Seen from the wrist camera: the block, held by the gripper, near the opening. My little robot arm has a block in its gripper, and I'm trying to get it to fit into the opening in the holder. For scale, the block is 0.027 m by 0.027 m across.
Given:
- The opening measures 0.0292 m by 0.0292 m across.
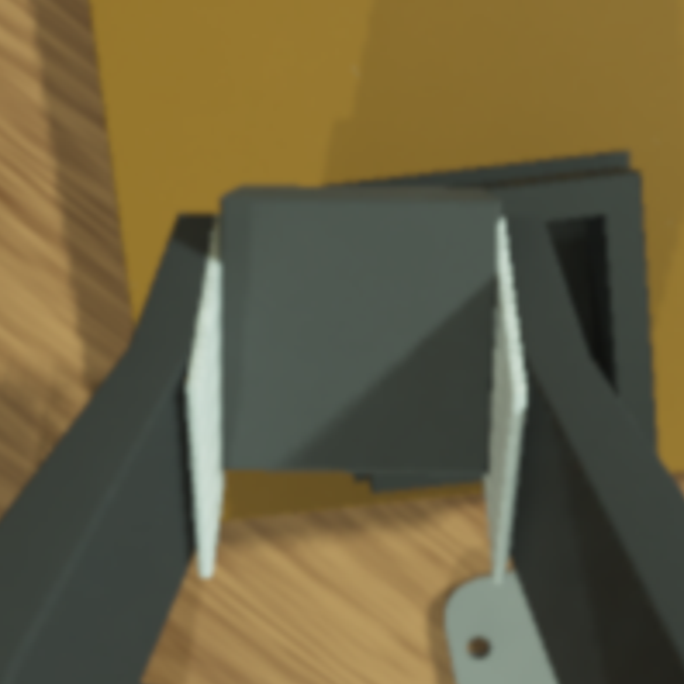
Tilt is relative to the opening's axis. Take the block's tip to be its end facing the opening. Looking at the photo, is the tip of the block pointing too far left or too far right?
It's pointing too far right.

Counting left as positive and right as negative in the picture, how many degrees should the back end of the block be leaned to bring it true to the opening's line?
-2°

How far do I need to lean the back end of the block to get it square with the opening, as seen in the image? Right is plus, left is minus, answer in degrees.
2°

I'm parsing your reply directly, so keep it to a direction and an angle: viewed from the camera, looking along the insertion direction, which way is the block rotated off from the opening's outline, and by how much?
clockwise 7°

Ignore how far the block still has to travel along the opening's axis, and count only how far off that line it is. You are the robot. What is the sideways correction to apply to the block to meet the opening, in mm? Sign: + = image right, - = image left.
+20.5 mm

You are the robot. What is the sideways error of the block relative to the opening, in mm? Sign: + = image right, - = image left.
-20.5 mm

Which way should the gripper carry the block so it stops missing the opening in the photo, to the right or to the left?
It should carry it to the right.

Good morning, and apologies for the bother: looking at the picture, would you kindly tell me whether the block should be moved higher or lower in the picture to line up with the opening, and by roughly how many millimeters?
Lower, by 7.3 mm
